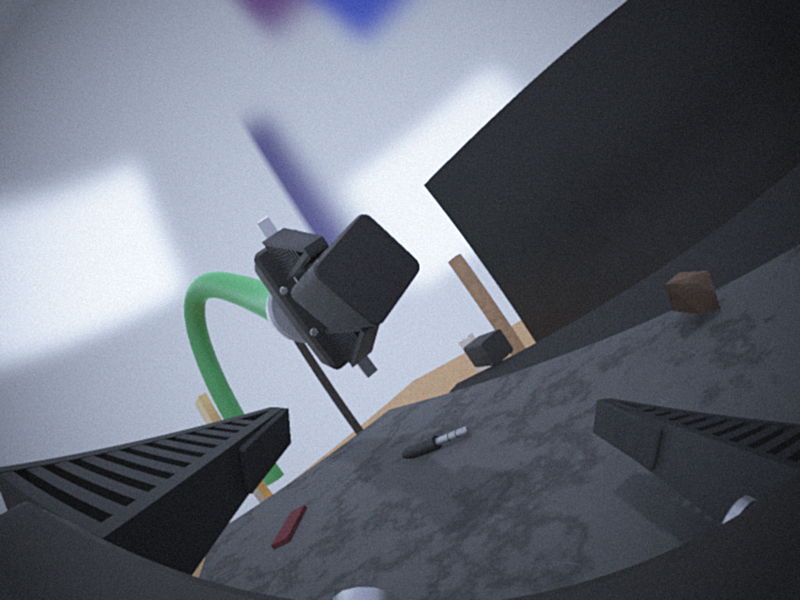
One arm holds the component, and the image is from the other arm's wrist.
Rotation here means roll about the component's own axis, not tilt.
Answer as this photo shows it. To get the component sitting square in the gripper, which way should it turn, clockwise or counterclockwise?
Clockwise
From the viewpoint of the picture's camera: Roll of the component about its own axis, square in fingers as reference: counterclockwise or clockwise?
Counterclockwise
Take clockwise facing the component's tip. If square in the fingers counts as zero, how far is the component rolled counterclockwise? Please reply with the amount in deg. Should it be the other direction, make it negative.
14
